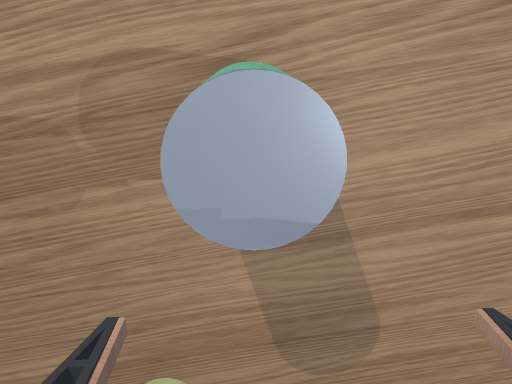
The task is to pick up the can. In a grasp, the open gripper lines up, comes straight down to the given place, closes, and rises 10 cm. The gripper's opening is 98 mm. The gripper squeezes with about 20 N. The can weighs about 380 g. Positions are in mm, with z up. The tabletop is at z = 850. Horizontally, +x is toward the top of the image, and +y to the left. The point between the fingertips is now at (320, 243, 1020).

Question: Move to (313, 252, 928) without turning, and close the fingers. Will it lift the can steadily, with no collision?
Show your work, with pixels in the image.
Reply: Open fingertips: (161, 220) and (358, 216)
Their height above the table: 78 mm
Way in: clear.
The fingers overlap it by 32 mm from their tips.
They meet a corner or a slope.
That's too steep for friction to hold.
Answer: No
